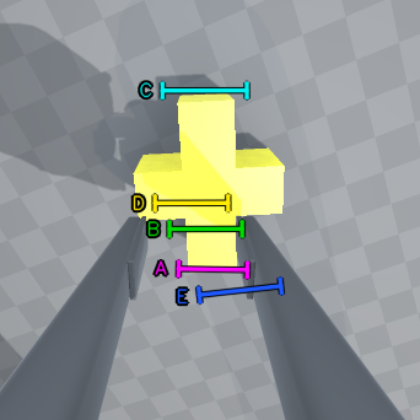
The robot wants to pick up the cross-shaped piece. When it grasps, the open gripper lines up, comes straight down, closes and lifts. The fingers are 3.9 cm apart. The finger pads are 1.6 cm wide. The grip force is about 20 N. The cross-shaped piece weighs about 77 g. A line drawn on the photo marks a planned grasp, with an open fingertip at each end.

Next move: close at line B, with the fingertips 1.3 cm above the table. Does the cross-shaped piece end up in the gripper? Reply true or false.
true
